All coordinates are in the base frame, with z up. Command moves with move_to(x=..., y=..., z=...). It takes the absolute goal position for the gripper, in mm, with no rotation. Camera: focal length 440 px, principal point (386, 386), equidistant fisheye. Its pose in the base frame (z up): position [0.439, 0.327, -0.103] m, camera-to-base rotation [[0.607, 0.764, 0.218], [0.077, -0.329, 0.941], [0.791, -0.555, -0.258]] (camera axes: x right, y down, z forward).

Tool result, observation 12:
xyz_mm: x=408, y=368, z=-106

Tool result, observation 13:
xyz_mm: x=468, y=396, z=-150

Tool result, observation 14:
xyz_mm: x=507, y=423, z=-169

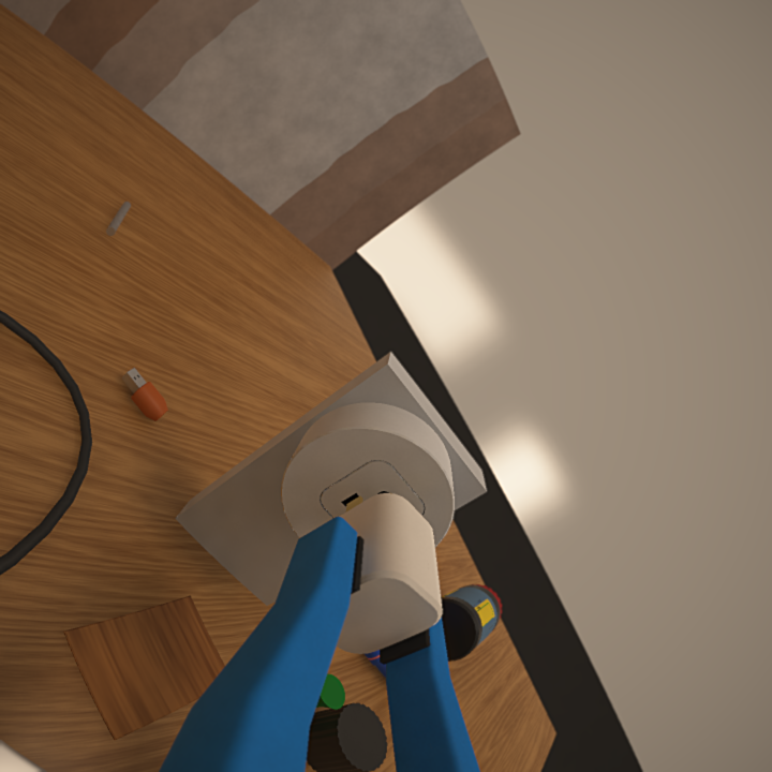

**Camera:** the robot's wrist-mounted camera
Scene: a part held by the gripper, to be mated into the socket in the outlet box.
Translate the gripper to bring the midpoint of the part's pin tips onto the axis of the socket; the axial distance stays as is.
move_to(x=507, y=423, z=-172)
